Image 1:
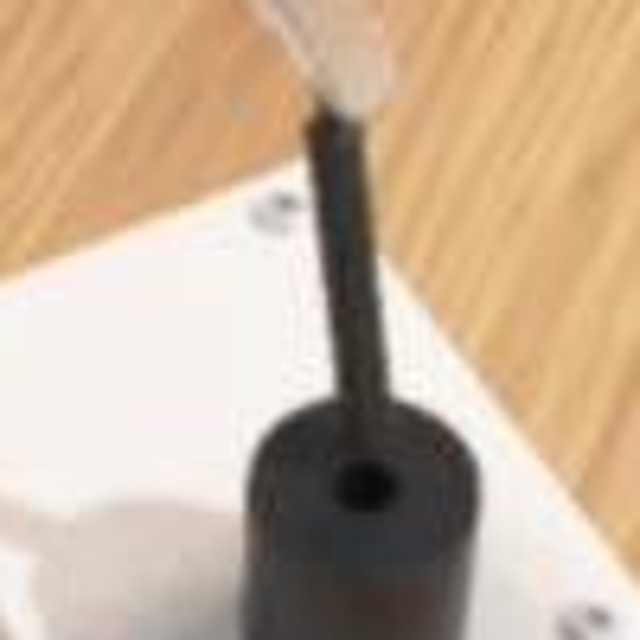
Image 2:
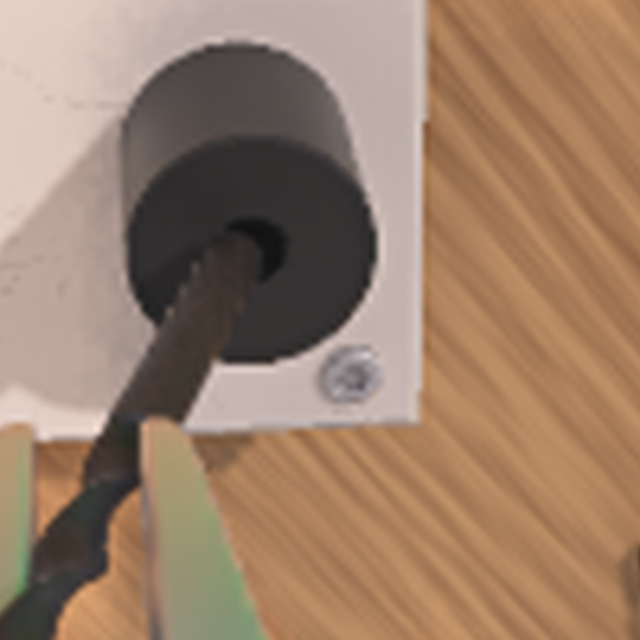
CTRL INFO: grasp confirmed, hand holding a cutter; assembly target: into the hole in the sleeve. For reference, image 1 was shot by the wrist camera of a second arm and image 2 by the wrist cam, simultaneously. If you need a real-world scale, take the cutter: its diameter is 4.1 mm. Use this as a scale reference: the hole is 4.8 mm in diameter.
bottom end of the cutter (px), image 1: (369, 441)
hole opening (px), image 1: (364, 482)
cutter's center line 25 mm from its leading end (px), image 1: (335, 149)
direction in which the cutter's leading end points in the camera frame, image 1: [0.14, 0.83, 0.55]
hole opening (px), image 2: (251, 254)
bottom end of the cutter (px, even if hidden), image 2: (234, 257)
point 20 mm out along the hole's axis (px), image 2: (274, 387)
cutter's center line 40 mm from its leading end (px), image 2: (71, 559)
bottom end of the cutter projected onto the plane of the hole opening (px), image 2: (232, 241)
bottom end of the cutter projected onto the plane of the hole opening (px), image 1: (367, 463)

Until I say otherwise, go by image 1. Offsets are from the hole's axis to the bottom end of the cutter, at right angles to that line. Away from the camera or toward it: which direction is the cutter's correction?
Toward the camera.

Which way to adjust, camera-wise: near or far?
Near.

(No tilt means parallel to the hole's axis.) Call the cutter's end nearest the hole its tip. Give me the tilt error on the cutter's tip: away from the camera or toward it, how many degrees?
Toward the camera, 13°

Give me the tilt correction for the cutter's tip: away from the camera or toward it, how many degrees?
Away from the camera, 13°

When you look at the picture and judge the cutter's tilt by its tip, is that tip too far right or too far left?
The tip is too far right.

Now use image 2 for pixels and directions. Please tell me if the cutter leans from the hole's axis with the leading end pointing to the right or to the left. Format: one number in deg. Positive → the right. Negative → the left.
16

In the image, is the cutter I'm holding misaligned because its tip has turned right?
Yes

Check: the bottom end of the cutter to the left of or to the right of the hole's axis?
left

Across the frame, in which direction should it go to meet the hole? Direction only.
right
